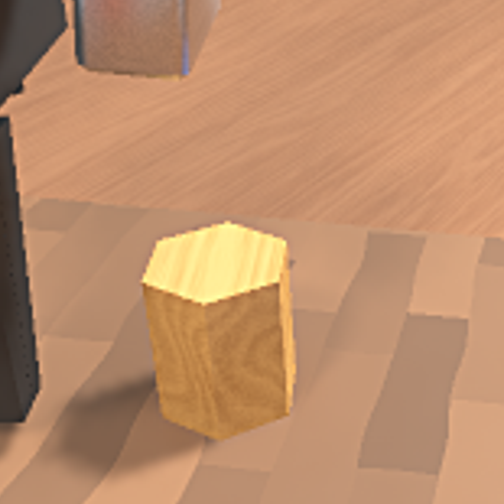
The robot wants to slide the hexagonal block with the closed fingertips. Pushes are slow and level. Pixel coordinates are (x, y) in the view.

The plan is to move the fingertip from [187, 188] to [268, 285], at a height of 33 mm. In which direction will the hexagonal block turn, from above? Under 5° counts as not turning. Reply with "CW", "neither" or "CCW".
CW
